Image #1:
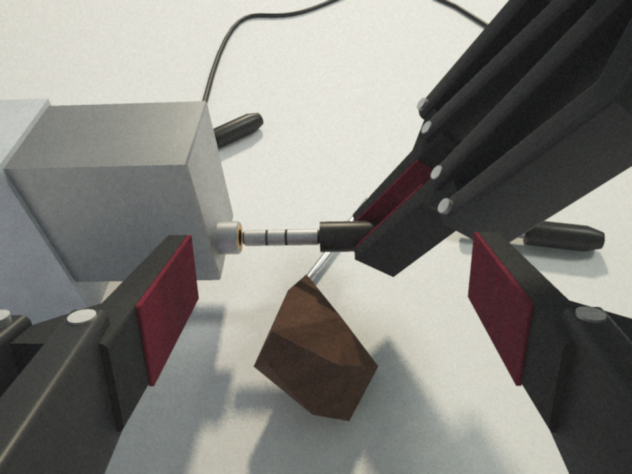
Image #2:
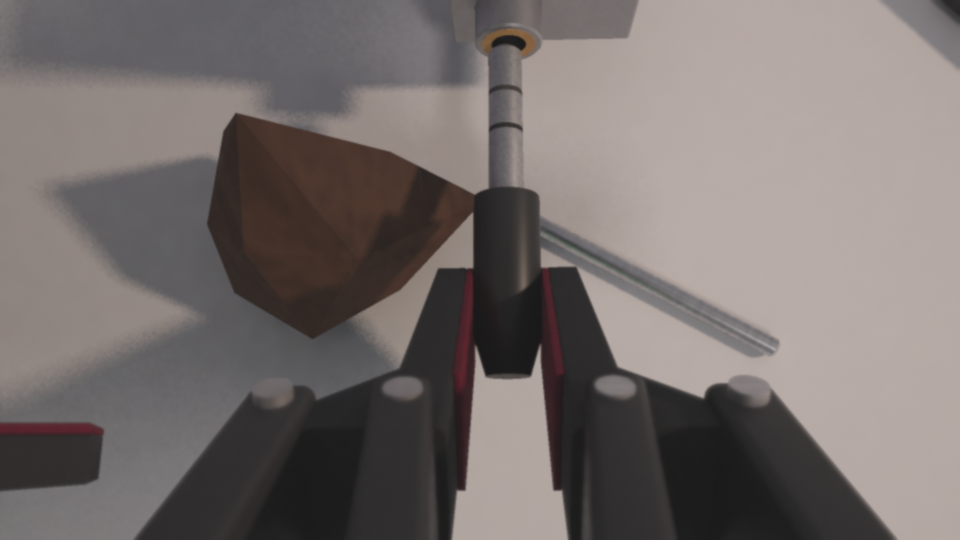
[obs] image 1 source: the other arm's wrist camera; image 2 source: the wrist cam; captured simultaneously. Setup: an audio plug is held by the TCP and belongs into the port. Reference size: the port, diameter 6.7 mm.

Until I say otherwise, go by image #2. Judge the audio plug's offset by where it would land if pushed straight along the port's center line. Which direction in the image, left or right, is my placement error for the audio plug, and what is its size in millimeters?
Left, 0.8 mm

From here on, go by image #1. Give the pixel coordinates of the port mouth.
(239,237)

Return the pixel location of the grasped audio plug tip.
(243,238)

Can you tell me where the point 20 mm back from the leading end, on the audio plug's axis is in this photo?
(294,237)

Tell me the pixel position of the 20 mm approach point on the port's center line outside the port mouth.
(290,236)

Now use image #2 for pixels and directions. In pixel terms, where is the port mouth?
(508,44)

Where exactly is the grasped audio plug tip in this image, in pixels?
(504,50)

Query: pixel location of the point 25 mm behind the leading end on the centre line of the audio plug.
(506,172)

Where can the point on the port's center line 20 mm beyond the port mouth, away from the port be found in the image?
(509,140)

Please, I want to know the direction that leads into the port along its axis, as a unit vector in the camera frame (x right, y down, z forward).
[0.00, -0.97, 0.25]

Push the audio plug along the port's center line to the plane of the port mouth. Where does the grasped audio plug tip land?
(504,43)

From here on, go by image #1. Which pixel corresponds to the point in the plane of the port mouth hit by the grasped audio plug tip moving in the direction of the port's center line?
(239,238)
